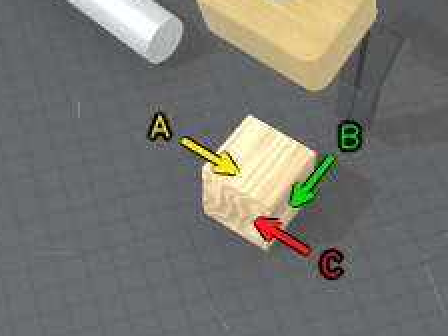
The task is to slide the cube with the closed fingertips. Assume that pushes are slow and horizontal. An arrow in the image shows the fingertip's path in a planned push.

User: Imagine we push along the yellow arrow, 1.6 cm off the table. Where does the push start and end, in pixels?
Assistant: From [184, 141] to [233, 170]

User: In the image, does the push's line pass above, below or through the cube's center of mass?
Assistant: Through it

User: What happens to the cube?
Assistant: It slides along with almost no turn.
